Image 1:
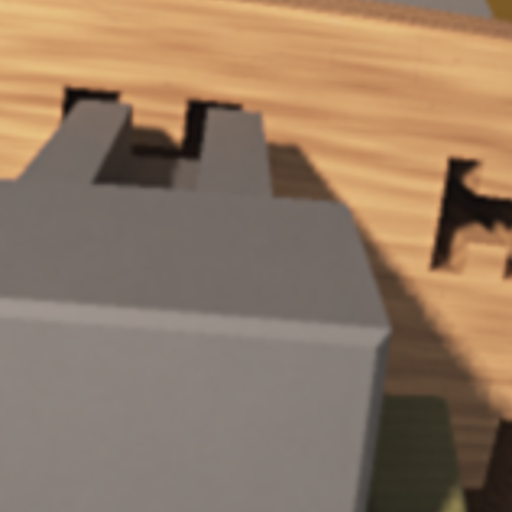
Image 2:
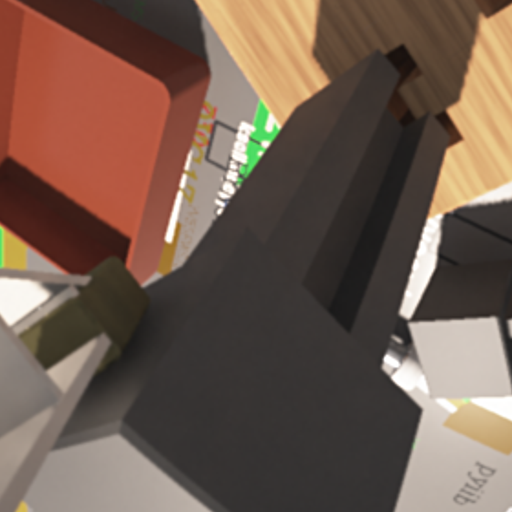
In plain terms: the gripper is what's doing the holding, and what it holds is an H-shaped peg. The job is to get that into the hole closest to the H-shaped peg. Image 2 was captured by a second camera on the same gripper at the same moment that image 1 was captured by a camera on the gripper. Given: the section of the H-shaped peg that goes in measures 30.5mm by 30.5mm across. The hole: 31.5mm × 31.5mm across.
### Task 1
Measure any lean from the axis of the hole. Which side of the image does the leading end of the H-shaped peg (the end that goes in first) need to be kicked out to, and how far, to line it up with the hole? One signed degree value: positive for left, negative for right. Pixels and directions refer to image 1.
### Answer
8°
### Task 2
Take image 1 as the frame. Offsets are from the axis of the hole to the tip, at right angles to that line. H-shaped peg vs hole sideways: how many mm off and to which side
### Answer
3.0 mm, right
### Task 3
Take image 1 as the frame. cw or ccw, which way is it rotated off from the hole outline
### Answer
ccw
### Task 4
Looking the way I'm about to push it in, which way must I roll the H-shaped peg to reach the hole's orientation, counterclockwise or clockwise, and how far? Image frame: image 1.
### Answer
Clockwise, 3°.
